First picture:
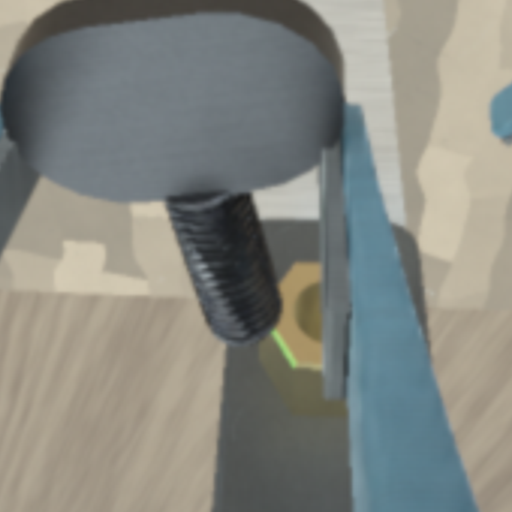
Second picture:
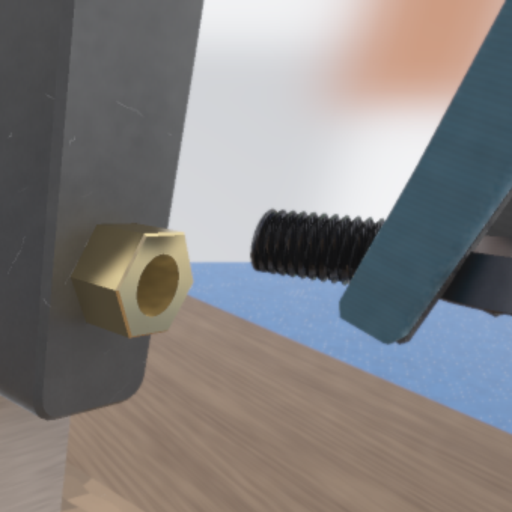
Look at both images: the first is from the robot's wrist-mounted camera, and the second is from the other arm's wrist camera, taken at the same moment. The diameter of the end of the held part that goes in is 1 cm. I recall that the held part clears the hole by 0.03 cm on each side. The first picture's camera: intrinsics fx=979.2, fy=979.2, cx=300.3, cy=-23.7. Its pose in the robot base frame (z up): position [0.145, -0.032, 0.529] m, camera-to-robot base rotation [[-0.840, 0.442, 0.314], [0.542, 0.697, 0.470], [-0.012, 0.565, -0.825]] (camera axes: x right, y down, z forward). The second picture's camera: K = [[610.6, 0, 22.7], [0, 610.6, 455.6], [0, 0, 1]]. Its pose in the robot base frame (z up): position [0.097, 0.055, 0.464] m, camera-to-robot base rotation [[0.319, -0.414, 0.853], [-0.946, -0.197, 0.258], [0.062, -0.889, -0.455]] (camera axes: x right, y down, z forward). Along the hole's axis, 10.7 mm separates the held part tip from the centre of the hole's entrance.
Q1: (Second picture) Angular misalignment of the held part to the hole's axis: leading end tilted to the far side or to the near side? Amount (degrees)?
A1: 10° to the near side

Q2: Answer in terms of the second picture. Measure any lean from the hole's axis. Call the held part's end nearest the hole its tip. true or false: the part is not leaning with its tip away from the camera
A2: true

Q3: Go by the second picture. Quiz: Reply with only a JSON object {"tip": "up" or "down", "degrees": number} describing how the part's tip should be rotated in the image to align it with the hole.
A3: {"tip": "up", "degrees": 3}

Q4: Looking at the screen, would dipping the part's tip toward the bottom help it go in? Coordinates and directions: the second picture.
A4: No

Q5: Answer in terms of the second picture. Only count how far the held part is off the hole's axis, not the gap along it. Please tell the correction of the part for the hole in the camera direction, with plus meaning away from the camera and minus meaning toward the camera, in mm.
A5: -9.6 mm

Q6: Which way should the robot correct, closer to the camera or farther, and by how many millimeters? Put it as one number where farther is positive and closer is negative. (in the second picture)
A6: -9.6 mm
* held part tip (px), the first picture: [245, 313]
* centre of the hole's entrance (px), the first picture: [331, 311]
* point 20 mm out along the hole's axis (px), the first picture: [337, 211]
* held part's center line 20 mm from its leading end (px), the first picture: [211, 206]
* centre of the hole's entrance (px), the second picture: [158, 286]
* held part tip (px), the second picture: [263, 240]
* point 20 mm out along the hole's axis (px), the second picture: [260, 313]
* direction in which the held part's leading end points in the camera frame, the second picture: [-0.74, -0.32, 0.59]
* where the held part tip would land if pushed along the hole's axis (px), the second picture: [209, 231]
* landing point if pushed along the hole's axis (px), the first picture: [246, 364]
